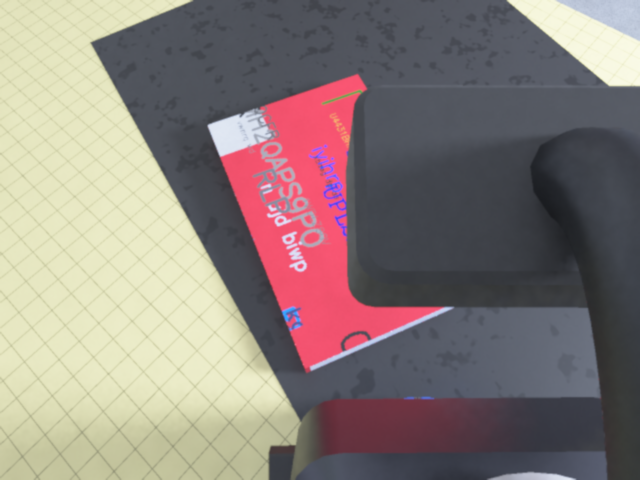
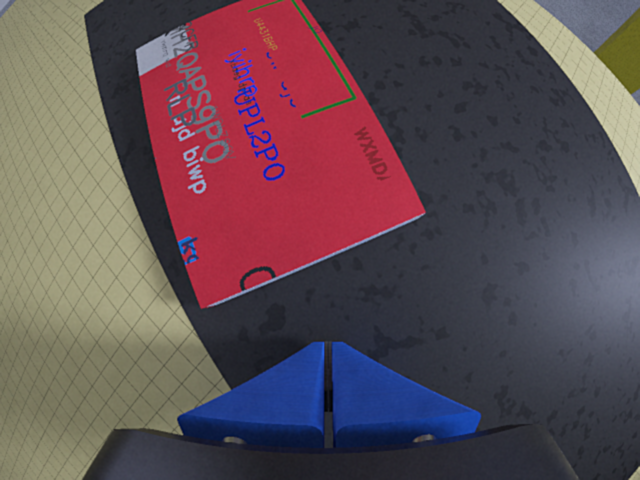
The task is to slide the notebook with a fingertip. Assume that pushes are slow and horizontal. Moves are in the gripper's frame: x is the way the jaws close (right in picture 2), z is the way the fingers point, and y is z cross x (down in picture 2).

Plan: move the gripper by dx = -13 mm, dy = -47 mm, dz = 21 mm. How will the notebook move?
It slides along with almost no turn.
